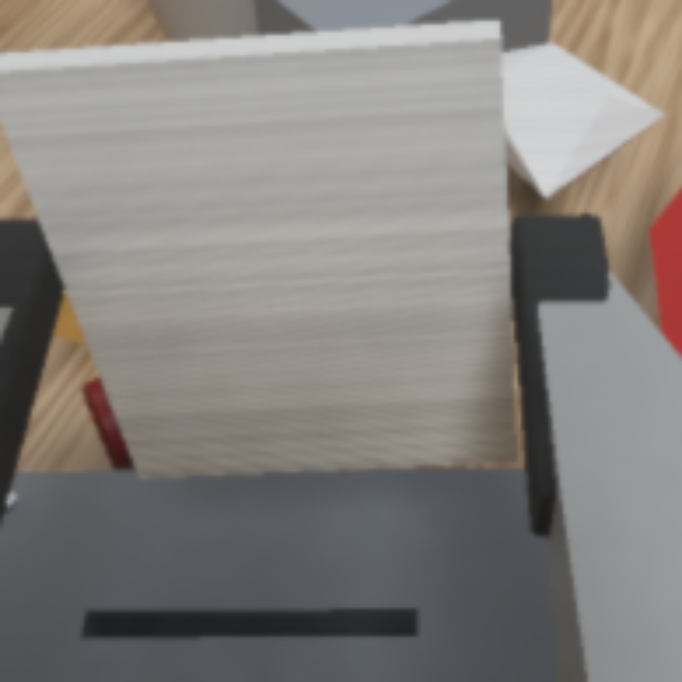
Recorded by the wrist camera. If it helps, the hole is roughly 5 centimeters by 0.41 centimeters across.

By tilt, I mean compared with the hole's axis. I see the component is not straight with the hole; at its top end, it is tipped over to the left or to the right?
It is tipped to the left.
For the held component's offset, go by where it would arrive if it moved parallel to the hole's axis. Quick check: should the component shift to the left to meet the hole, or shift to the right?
It should shift to the left.
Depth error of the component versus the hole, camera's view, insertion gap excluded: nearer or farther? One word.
farther
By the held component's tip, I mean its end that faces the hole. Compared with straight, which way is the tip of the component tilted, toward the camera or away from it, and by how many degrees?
Toward the camera, 6°
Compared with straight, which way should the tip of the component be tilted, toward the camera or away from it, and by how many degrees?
Away from the camera, 6°
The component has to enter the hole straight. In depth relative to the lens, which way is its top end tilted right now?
Away from the lens
